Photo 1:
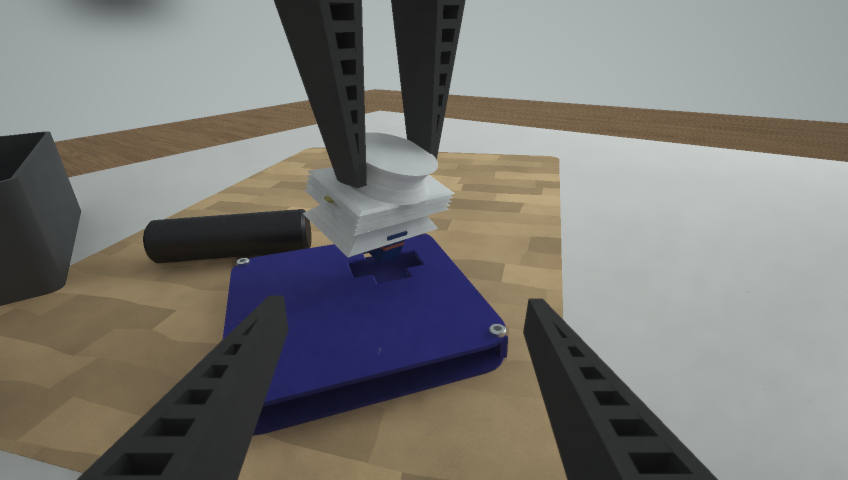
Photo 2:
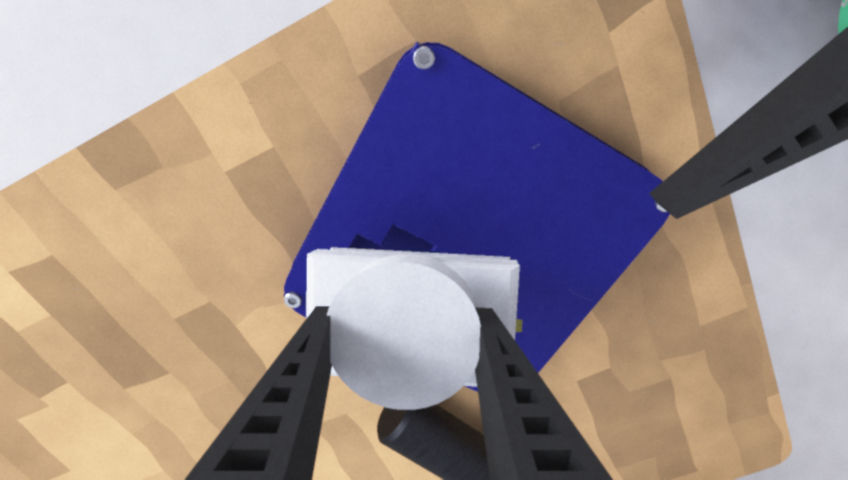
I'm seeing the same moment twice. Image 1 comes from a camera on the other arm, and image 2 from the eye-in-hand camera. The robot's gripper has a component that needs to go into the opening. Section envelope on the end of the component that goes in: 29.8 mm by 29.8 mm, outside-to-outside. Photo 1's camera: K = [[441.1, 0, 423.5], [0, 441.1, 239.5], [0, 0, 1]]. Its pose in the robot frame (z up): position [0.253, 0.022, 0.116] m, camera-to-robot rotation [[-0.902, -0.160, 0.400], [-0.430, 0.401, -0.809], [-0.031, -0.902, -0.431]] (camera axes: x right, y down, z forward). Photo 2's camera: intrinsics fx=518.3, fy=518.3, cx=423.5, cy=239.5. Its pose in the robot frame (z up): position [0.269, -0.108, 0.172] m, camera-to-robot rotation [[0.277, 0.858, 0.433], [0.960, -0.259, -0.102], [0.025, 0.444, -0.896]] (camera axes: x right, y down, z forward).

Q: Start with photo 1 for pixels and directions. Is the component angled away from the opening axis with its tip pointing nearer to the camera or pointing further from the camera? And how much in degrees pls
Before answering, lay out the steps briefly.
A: If it were straight, the component would be seen about 65° from end-on
It's seen about 55° from end-on
Its back end leans 65 - 55 = 10° nearer to the camera, so its tip points further from the camera
Answer: further, 10°
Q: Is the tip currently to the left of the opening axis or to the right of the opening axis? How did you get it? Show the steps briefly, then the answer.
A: Tip at (368,241), opening at (385,263)
Gap along the axis ≈ 16.0 mm
Pushed straight in, it lands at (371,271)
Its miss has a component of 14.3 px to the left
Scale that way ≈ 2.08 px/mm
Offset = 14.3 / 2.08 = 6.9 mm
Answer: left
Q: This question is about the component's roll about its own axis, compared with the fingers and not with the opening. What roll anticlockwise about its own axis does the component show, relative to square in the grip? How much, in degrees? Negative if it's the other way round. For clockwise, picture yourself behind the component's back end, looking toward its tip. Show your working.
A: Across its tip, its midline runs from (350,224) to (388,259)
Square in the fingers, that would run from (349,224) to (389,259)
So it's rolled about 1° clockwise
Answer: -1
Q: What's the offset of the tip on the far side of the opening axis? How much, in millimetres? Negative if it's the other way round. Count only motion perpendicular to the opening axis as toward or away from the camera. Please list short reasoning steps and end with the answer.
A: Photo 1: tip at (368,241), opening at (385,263)
Photo 2: tip at (420,295), opening at (391,274)
Let g be the gap along the axis, d the offset away from photo 1's camera, and s the offset to the right in photo 1
s ≈ -6.9 mm
In photo 1 it looks 10.4 mm out along the axis: 0.88 g + 0.47 d + 0.01 s = 10.4
In photo 2 it looks 10.0 mm across the axis (right is positive): -0.59 d - 0.81 s = 10.0
Solving: g = 15.9 mm, d = -7.5 mm
Answer: -7.5
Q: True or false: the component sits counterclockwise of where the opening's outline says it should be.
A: True.
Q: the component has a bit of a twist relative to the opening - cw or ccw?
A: ccw
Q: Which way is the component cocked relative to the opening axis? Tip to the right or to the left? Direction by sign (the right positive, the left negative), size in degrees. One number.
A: -18
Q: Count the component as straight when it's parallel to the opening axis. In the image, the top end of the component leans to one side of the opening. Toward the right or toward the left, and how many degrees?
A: Toward the right, 18°
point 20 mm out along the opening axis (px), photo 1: (382,225)
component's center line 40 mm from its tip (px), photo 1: (391,164)
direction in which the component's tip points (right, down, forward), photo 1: [-0.30, 0.79, 0.53]
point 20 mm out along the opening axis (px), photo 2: (389,305)
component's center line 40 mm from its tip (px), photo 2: (404,330)
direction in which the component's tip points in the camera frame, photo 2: [0.09, -0.11, 0.99]
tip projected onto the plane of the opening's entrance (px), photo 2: (419,270)
